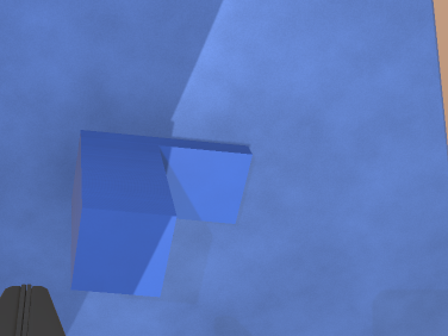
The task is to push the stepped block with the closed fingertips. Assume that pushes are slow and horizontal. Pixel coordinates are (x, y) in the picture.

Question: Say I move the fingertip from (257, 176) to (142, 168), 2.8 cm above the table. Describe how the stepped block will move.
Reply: It slides, and turns counterclockwise by about 30° (seen from above).
